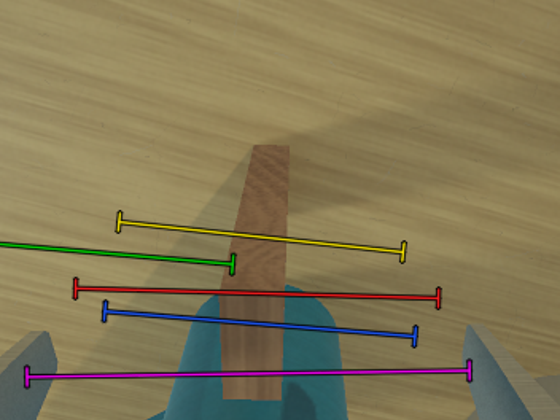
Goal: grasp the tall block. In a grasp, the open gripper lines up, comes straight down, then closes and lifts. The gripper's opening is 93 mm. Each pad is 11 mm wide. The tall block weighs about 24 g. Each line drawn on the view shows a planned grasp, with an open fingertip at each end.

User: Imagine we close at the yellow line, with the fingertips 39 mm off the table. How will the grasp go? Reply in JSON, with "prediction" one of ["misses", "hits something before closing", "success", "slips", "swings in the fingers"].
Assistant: {"prediction": "success"}
